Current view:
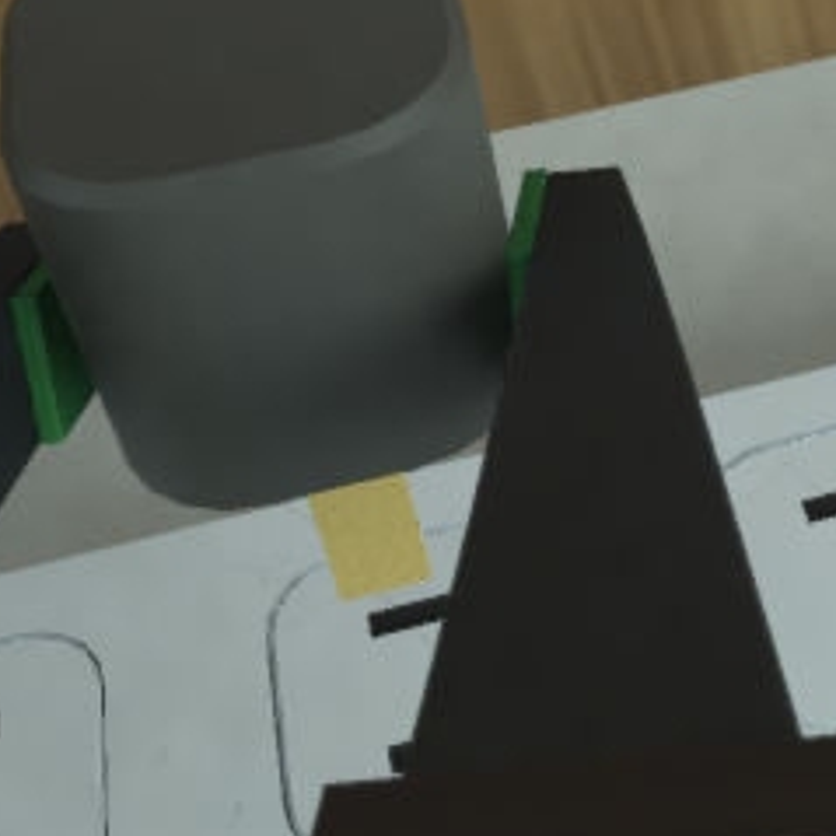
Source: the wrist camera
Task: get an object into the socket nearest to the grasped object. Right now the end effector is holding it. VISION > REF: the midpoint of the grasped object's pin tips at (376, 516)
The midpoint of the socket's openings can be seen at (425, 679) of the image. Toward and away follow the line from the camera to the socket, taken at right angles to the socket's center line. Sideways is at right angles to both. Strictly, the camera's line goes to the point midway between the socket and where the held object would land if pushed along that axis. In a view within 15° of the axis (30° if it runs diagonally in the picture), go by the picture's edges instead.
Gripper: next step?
It's lined up and straight, so push it straight in.

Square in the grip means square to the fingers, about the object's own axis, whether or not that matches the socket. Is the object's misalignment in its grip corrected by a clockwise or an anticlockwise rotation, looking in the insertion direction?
Clockwise

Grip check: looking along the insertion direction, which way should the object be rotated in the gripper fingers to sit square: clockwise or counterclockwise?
Clockwise
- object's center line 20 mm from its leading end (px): (316, 317)
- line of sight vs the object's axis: 42 deg
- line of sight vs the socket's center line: 37 deg
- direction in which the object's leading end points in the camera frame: [0.07, 0.76, 0.65]
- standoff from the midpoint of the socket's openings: 19.9 mm
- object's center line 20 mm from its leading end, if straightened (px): (316, 319)
